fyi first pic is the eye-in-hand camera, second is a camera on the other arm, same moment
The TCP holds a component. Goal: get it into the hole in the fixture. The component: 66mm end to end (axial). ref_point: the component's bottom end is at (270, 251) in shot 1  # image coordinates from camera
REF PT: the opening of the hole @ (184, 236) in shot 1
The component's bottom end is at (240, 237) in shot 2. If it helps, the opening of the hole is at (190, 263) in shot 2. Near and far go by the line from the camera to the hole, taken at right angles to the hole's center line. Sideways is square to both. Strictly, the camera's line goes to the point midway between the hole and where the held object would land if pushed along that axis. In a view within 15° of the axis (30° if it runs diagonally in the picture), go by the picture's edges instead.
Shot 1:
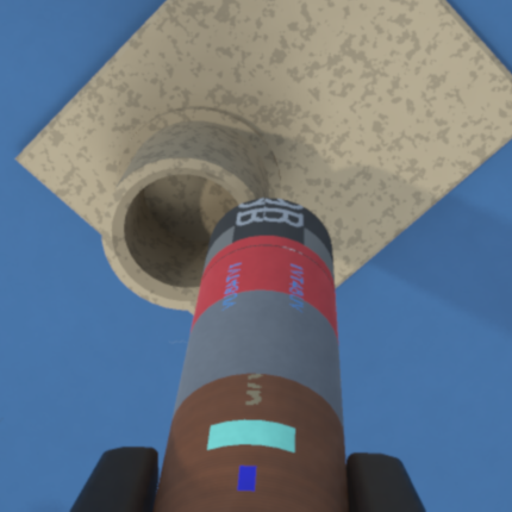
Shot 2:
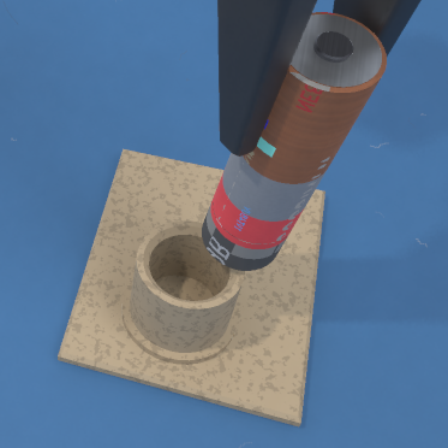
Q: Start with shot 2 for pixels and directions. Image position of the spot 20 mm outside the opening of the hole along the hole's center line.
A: (202, 210)
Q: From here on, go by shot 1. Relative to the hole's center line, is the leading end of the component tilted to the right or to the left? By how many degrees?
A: 0 degrees
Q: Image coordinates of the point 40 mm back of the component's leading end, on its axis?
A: (255, 463)
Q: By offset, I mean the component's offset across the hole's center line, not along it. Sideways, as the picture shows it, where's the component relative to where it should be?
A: Too far right
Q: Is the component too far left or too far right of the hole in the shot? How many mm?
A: Right, 13.1 mm
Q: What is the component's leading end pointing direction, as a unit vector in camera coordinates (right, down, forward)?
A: [0.03, -0.44, 0.90]
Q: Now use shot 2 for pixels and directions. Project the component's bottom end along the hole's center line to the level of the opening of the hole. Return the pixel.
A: (238, 244)
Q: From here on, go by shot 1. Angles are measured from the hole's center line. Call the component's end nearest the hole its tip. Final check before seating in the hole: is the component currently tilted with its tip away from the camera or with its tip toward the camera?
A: It is tilted with its tip 7° toward the camera.
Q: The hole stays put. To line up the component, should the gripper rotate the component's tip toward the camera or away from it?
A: Rotate the tip 7° away from the camera.
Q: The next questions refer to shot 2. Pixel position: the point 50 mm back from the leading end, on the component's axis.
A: (304, 104)
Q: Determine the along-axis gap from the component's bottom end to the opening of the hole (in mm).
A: 2.9 mm
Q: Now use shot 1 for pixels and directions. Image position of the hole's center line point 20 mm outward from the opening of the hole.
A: (165, 301)
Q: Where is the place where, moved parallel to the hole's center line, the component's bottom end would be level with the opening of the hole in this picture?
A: (271, 242)
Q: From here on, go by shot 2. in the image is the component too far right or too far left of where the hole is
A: too far right
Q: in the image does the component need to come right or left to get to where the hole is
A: left
